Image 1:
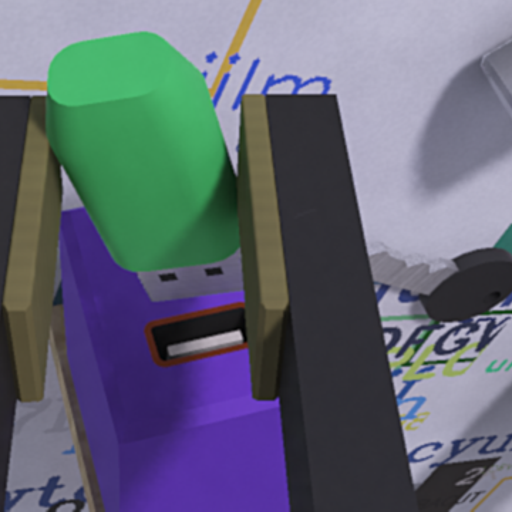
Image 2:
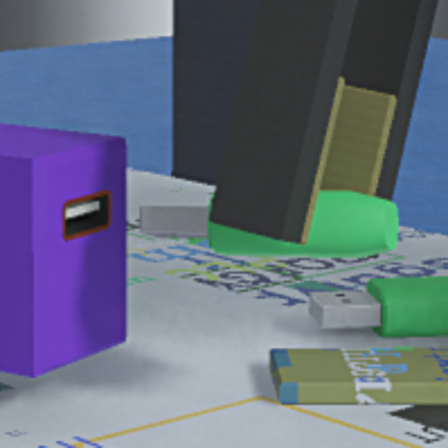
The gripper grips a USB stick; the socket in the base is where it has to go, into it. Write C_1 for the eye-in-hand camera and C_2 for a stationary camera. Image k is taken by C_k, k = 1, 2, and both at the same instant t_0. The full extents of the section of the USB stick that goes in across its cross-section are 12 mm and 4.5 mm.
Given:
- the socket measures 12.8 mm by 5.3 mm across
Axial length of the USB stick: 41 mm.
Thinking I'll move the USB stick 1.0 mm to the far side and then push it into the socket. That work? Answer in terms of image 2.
No. That move goes the wrong way. Tilt the USB stick's rear end 7° toward the bottom of the picture and 15° to the near side, pivoting on its tip. Roll it 15° counterclockwise, as seen from its rear end. Move the USB stick 1.0 mm to the near side. Then guide it straight in.
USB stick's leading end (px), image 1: [200, 280]
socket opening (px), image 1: [203, 333]
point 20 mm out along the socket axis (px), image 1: [212, 237]
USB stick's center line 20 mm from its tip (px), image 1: [161, 190]
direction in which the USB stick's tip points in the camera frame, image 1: [0.23, 0.57, 0.79]
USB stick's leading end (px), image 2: [149, 222]
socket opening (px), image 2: [87, 215]
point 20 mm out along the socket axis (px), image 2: [187, 228]
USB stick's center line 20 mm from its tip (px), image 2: [266, 223]
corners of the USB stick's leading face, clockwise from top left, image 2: [139, 205], [160, 211], [160, 238], [138, 233]
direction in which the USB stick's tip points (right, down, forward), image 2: [-0.95, 0.02, 0.30]
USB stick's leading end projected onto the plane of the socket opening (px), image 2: [90, 214]
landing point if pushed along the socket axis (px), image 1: [195, 335]
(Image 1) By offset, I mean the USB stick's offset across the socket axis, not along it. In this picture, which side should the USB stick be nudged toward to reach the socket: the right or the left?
It should be nudged toward the right.
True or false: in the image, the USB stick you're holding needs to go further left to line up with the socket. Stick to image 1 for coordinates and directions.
False
